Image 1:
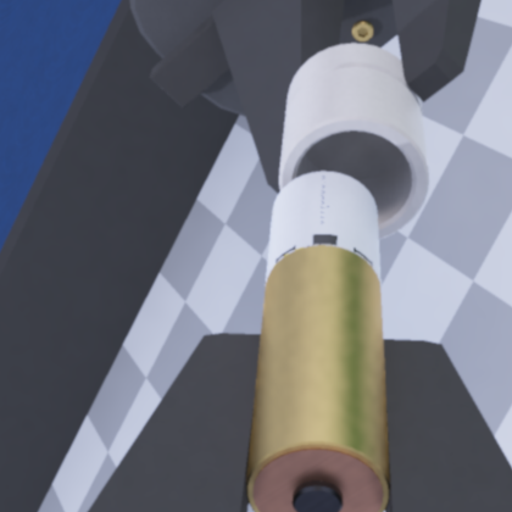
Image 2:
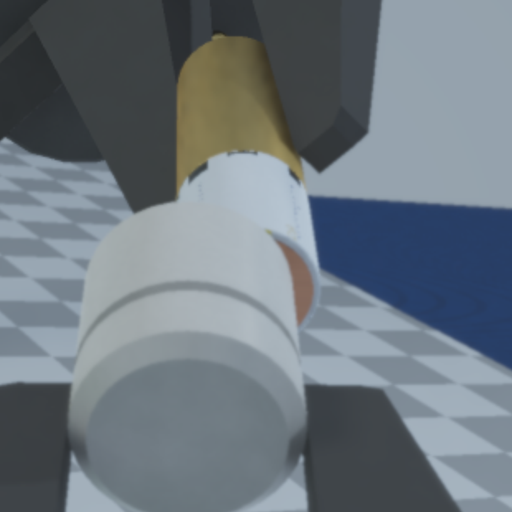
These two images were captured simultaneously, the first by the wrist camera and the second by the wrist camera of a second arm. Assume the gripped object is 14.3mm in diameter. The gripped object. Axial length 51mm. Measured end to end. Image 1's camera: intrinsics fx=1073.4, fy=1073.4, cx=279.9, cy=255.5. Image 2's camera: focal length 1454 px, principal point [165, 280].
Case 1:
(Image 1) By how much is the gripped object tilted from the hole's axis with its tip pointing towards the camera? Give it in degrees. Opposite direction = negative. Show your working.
Tip at [324, 214]
50 mm back along its center line: [317, 495]
If it were straight, that would be at [313, 495]
The difference has a component of 0.0 px closer to the camera
At about 6.9 px/mm, that's 0.0 / 6.9 = 0.0 mm
Its rear end leans asin(0.0 / 50) = 0° that way
=> 0
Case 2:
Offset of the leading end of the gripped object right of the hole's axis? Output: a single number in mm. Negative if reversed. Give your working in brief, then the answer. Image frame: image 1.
Tip at [324, 214], hole at [353, 183]
Gap along the axis ≈ 0.9 mm
Pushed straight in, it lands at [325, 211]
Its miss has a component of 28.3 px left
Scale that way ≈ 7.38 px/mm
Offset = 28.3 / 7.38 = 3.8 mm
=> -3.8
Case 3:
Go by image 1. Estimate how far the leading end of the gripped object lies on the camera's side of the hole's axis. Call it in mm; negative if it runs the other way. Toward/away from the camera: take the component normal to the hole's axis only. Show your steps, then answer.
Image 1: tip at [324, 214], hole at [353, 183]
Image 2: tip at [248, 292], hole at [188, 290]
Let g be the gap along the axis, d the offset away from image 1's camera, and s the offset to the right in image 1
s ≈ -3.8 mm
In image 1 it looks 4.2 mm out along the axis: 0.53 g + 0.85 d + 0.02 s = 4.2
In image 2 it looks -0.2 mm out along the axis: 0.53 g - 0.63 d - 0.57 s = -0.2
Solving: g = 0.9 mm, d = 4.5 mm
=> -4.5
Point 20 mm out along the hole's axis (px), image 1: [353, 272]
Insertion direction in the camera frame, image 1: [0.06, -0.58, 0.81]
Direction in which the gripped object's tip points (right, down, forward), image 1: [0.05, -0.58, 0.81]
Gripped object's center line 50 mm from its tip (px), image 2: [233, 87]
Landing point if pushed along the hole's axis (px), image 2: [248, 297]
